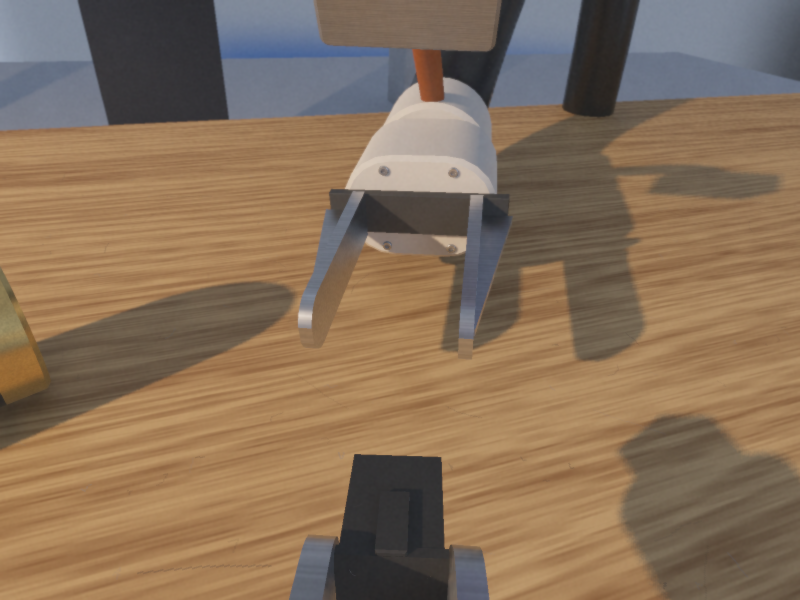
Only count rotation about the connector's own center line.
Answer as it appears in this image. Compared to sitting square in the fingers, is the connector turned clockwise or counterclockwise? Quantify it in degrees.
counterclockwise, 3°

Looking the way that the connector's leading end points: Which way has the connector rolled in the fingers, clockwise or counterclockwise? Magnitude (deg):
counterclockwise, 3°
